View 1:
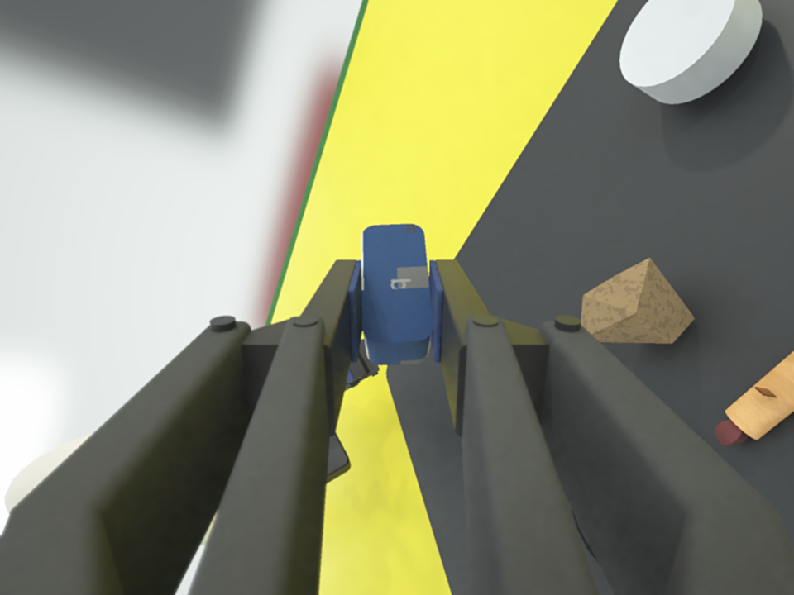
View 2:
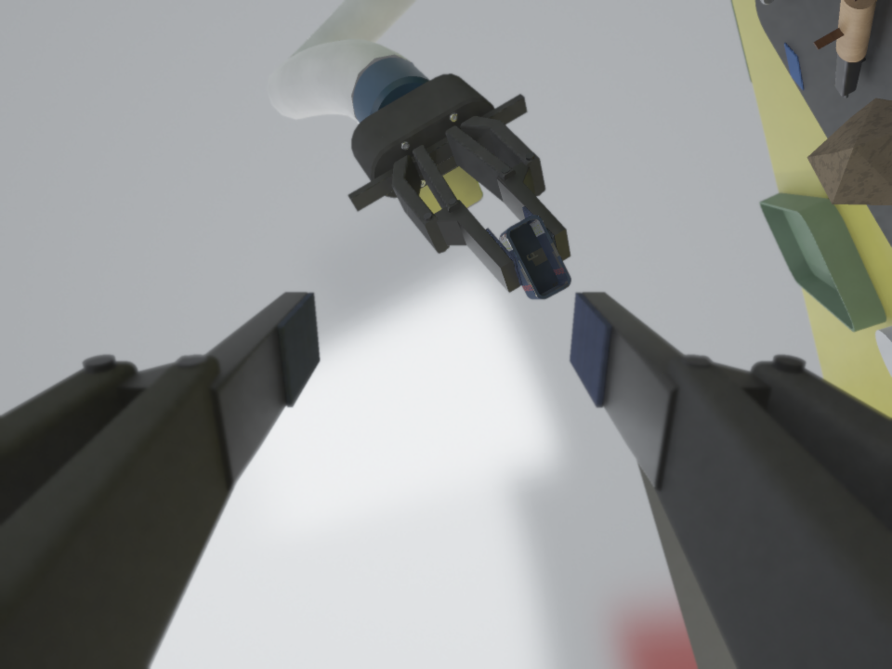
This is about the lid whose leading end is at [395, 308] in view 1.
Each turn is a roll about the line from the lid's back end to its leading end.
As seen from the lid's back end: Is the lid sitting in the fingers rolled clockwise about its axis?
no
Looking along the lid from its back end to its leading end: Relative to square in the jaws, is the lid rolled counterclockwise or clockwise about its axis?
counterclockwise
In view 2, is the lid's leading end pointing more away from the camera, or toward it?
toward
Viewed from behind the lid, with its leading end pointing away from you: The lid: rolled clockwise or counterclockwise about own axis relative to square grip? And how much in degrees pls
3 degrees counterclockwise
